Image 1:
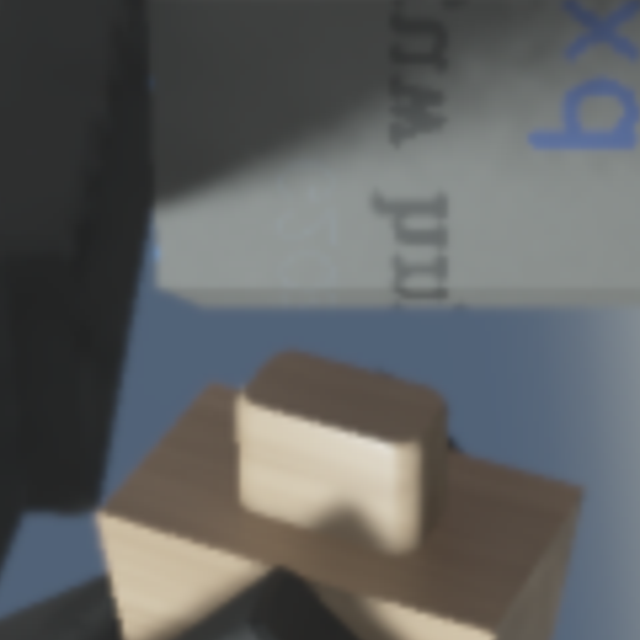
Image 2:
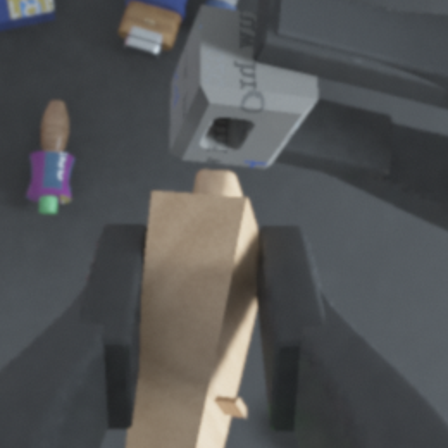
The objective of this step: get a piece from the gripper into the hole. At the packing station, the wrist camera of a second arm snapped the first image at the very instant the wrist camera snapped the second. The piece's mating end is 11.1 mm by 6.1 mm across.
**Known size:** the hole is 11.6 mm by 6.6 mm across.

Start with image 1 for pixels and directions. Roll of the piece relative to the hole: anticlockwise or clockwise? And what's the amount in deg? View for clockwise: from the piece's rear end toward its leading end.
24° anticlockwise
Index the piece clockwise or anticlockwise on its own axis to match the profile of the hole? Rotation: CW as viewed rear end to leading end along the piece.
clockwise
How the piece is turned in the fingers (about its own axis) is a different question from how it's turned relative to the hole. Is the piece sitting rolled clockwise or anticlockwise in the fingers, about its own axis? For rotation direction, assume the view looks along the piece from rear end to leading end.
anticlockwise
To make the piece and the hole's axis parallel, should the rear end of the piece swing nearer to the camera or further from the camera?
nearer
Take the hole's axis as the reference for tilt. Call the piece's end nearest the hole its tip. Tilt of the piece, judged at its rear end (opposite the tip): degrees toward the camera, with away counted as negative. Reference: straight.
-9°
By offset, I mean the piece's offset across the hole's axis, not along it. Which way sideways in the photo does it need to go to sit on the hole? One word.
right
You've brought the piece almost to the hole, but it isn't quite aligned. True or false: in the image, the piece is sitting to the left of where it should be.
True
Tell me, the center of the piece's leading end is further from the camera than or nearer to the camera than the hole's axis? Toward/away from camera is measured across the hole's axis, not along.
further
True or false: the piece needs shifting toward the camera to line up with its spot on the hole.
True
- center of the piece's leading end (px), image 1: [343, 396]
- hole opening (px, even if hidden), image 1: [412, 225]
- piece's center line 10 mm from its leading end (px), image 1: [343, 537]
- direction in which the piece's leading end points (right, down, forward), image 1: [0.02, -0.88, -0.47]
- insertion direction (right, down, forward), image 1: [0.00, -0.94, -0.33]
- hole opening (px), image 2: [226, 134]
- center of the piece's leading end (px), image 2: [220, 186]
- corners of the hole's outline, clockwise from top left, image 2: [215, 116], [255, 121], [237, 151], [199, 147]
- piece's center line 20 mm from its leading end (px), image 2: [200, 306]
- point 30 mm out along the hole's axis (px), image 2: [226, 310]
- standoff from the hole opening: 11.1 mm
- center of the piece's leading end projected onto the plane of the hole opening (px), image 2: [221, 123]
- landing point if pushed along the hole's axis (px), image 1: [340, 211]
